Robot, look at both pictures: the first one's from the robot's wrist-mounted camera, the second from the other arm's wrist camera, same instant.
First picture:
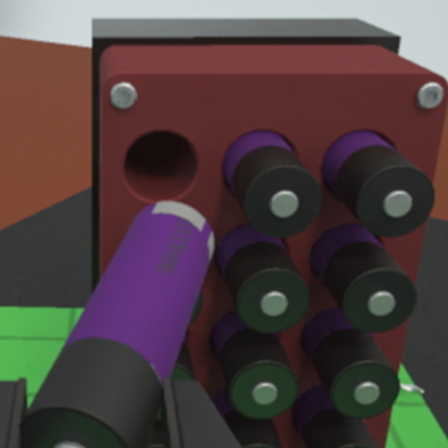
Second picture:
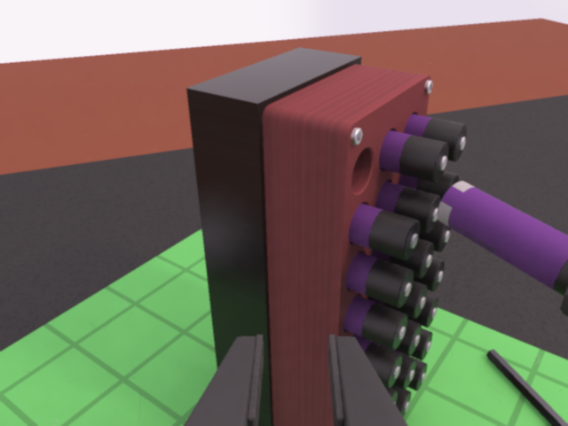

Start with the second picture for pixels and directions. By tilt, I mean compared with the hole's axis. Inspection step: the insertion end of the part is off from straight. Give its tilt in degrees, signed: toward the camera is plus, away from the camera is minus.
-13.6°
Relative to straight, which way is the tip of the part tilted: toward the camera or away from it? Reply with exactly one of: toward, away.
away
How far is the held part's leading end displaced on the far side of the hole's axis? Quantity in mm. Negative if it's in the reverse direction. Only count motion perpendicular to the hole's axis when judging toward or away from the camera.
0.5
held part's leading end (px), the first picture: x=172, y=238
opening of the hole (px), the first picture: x=160, y=167
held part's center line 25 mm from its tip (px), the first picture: x=143, y=302
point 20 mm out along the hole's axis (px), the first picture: x=167, y=194
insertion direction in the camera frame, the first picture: [0.00, -0.37, 0.93]
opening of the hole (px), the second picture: x=363, y=171
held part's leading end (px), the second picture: x=451, y=201
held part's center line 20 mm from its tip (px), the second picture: x=495, y=226
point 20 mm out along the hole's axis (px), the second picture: x=406, y=182
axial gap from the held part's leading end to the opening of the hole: 39.4 mm
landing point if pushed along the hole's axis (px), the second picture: x=361, y=177
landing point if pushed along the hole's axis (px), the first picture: x=157, y=176
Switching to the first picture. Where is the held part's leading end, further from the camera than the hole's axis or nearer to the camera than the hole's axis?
further
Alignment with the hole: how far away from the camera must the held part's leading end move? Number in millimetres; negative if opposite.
-2.3
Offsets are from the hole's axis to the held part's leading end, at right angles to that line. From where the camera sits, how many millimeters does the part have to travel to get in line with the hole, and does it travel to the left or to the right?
1.5 mm, to the right
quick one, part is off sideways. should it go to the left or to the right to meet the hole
to the right
